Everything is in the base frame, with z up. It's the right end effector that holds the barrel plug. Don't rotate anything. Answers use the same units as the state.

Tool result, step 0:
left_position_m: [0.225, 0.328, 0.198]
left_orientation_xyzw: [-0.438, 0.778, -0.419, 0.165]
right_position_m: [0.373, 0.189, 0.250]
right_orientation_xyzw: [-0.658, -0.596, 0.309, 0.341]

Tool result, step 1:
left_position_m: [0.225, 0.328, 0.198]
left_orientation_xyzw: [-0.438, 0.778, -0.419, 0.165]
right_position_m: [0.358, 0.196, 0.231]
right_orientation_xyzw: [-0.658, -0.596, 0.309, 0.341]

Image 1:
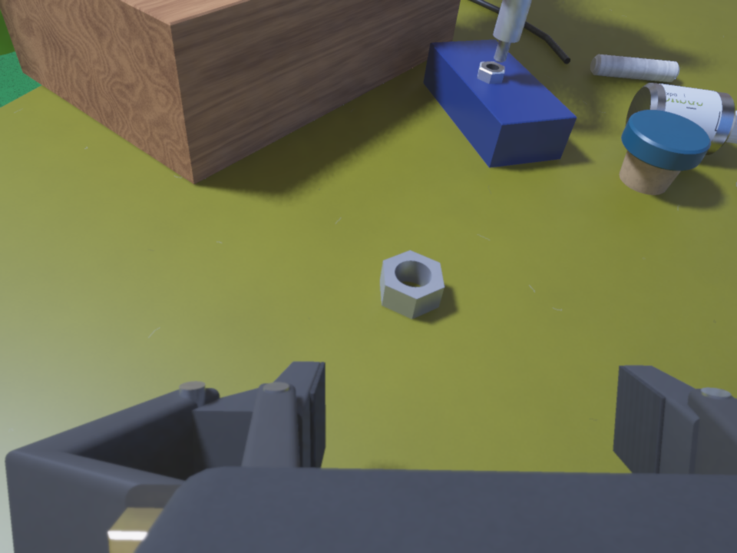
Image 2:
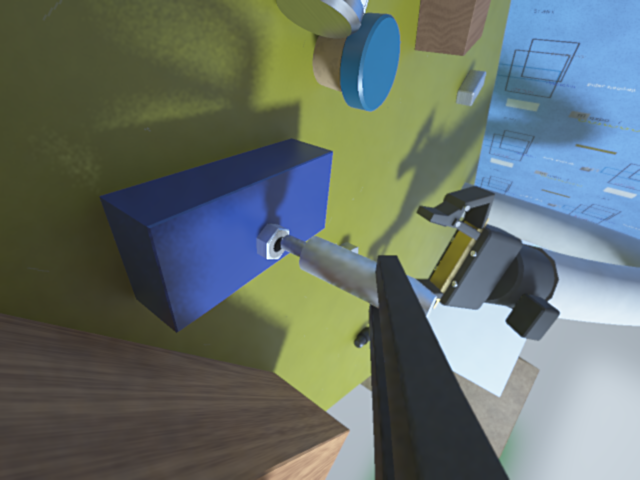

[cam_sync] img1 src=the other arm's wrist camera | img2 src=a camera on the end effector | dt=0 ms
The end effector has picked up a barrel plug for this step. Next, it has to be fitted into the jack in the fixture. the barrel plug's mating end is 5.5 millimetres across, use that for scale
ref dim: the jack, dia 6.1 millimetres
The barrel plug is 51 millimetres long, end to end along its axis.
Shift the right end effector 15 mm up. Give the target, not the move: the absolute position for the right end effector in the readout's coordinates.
[0.358, 0.196, 0.246]
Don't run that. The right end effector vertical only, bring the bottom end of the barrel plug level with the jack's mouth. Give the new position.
[0.358, 0.196, 0.228]
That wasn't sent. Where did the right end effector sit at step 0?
[0.373, 0.189, 0.250]
